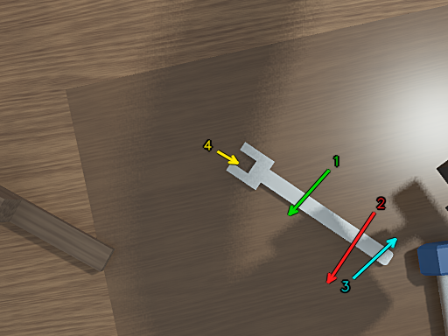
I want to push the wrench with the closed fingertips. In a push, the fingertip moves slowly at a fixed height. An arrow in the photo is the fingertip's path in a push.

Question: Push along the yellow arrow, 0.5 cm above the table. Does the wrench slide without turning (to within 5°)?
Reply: Yes
